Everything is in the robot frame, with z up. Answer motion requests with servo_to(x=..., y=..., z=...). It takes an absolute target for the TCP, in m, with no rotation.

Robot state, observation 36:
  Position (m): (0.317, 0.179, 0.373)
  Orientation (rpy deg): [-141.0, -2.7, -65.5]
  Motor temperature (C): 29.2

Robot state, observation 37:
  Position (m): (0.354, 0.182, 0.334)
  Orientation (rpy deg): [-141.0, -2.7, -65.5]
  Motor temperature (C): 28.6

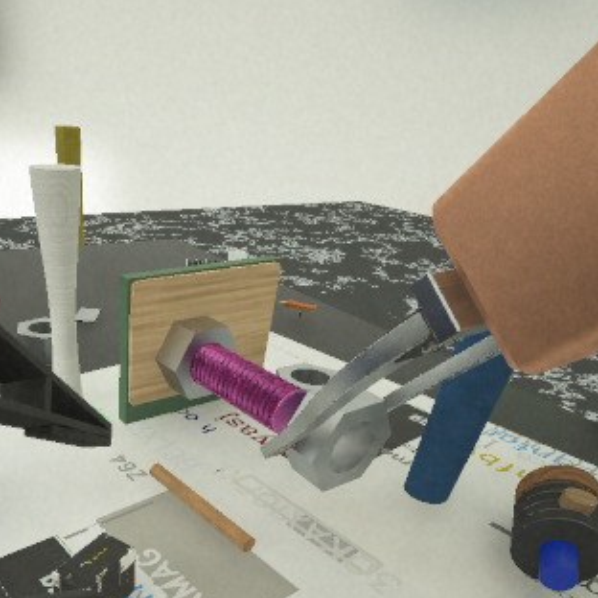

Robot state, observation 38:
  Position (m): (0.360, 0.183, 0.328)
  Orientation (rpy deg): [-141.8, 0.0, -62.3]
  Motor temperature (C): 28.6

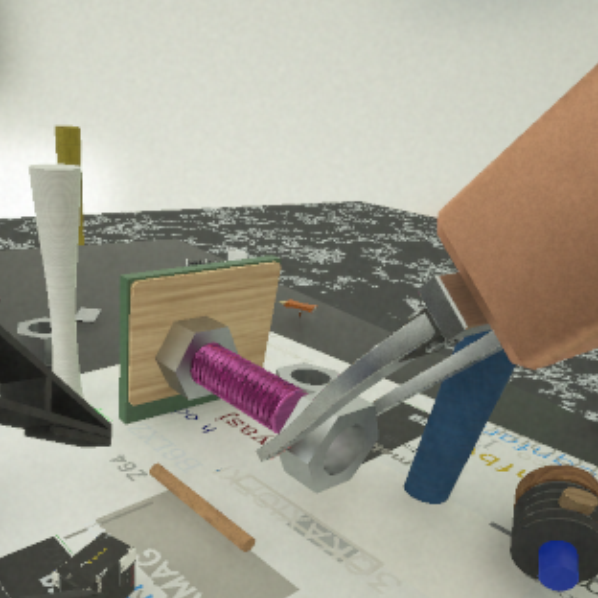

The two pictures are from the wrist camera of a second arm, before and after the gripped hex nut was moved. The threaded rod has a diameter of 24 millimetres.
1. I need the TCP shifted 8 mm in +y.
servo_to(x=0.360, y=0.191, z=0.328)
